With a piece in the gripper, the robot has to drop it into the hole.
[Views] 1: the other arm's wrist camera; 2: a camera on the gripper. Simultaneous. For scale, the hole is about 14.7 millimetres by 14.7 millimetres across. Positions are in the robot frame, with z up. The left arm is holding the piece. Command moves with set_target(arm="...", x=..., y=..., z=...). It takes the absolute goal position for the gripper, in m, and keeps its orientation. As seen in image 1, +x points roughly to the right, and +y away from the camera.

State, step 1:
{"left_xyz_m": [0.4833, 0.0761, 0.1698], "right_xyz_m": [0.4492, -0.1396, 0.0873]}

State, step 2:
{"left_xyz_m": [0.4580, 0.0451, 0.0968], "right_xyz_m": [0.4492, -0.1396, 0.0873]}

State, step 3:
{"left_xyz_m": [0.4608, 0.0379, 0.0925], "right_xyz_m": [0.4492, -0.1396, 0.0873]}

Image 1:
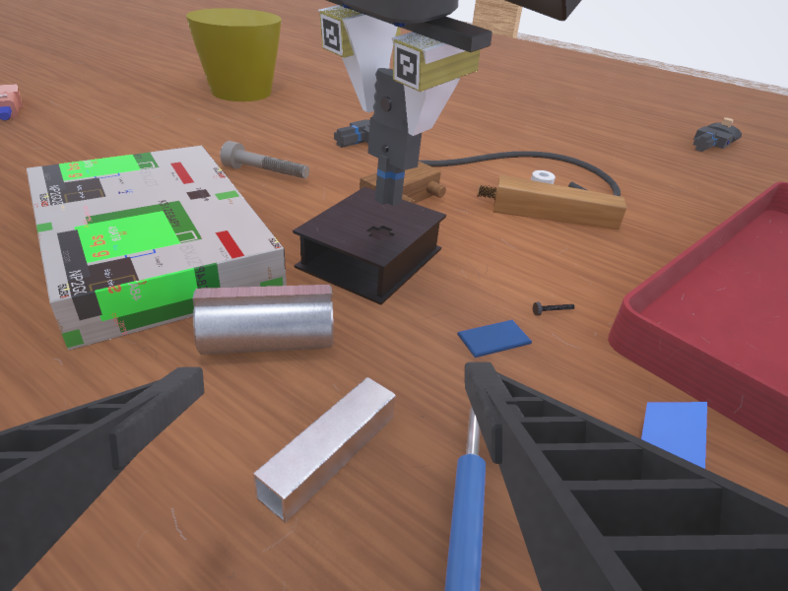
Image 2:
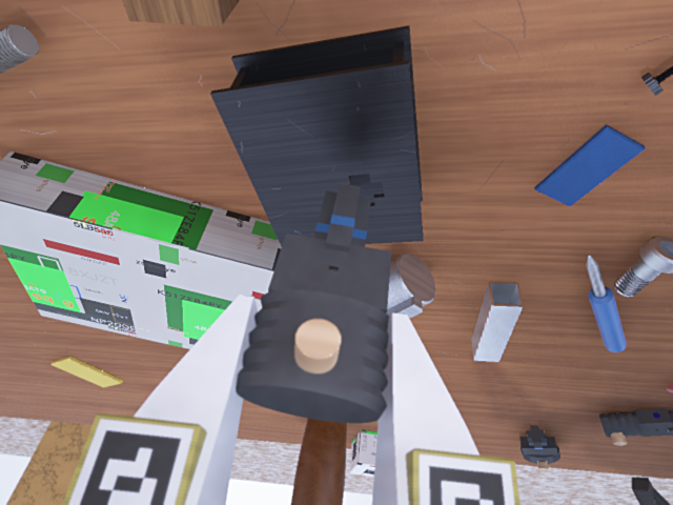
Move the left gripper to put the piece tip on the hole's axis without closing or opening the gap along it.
set_target(arm="left", x=0.4579, y=0.0288, z=0.0925)
